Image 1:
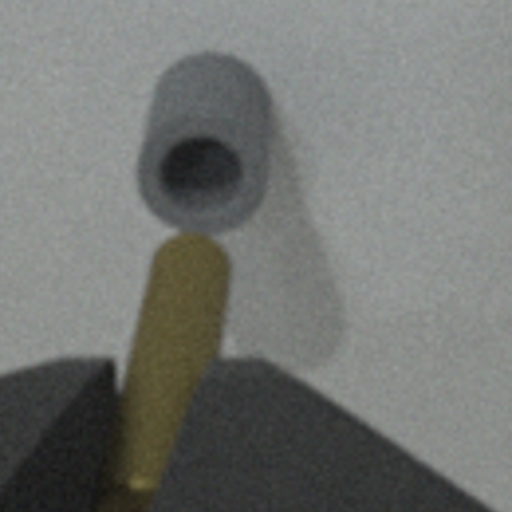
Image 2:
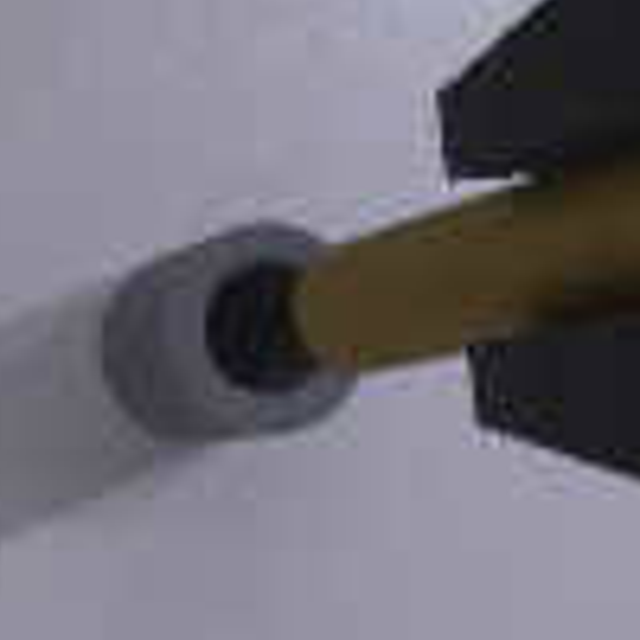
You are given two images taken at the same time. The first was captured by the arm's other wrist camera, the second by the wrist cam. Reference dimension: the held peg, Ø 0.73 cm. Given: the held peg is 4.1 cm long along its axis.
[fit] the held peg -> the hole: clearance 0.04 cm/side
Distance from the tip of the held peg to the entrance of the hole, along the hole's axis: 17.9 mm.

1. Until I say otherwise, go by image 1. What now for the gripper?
Swing the held peg's tail end 3 degrees away from the camera, pivoting on its tip. Move the held peg 0.6 mm toward the camera. Then guide it straight in.
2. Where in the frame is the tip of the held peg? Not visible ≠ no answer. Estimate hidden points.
(191, 267)
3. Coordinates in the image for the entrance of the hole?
(202, 176)
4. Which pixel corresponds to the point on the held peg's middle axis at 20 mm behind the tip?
(171, 377)
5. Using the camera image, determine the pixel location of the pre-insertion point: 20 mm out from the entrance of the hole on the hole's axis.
(188, 272)
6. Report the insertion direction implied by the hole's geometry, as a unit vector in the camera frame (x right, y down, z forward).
[0.02, -0.43, 0.90]
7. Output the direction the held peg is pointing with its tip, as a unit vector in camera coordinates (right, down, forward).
[0.03, -0.39, 0.92]
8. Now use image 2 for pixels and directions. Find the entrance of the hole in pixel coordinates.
(269, 328)
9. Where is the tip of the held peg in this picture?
(354, 308)
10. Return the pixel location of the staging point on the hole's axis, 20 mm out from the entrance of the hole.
(379, 301)
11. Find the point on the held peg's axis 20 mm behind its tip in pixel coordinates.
(513, 265)
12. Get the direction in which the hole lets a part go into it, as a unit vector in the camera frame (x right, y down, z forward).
[-0.29, 0.07, 0.95]
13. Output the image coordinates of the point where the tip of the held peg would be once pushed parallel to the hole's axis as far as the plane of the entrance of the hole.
(259, 331)
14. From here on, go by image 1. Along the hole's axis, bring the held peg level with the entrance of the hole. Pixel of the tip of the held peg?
(203, 182)
